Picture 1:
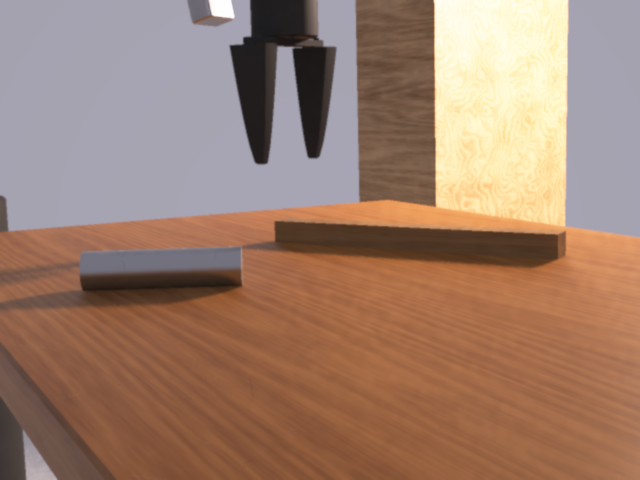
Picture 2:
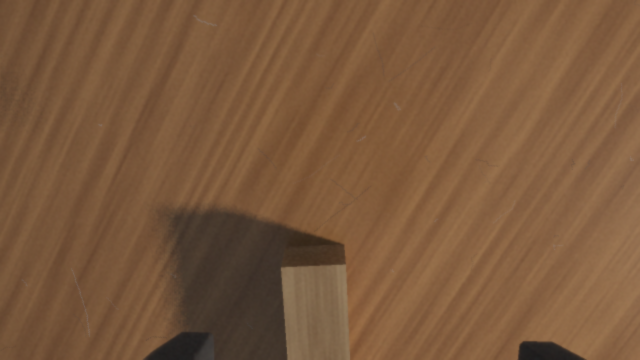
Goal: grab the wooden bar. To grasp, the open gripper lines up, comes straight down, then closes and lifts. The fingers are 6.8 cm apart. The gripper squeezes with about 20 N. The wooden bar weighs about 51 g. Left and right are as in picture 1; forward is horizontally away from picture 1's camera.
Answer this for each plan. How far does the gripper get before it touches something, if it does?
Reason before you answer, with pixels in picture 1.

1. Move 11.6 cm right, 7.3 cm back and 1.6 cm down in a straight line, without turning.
Path of the gripper's tip: [288, 161] to [436, 183]
Height above the table: 6.6 cm to 5.0 cm
Nothing is in the way.
Answer: All the way
